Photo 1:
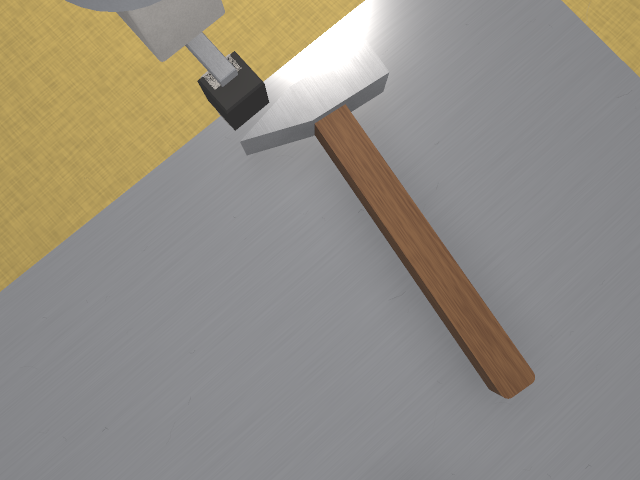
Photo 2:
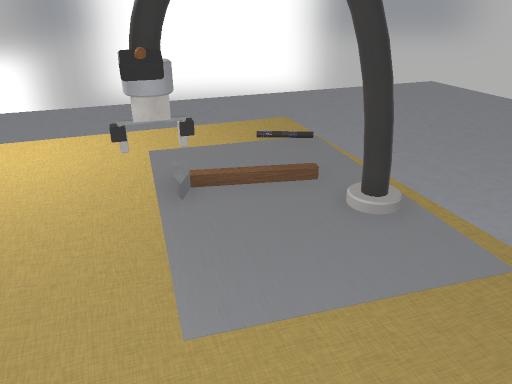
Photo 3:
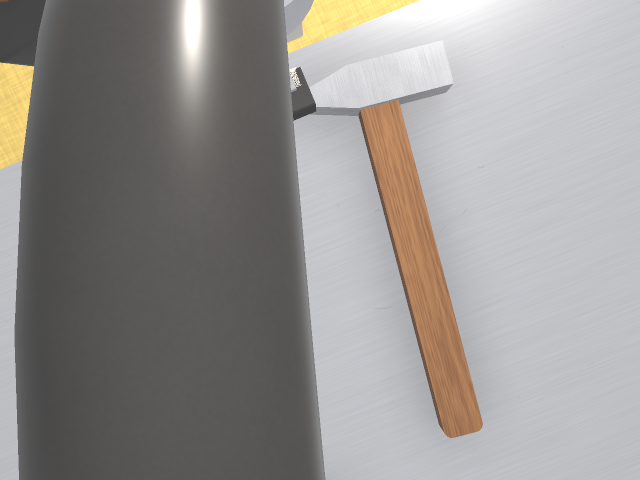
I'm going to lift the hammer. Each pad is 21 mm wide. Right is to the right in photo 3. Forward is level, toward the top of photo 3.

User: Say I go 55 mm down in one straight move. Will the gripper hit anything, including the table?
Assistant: No
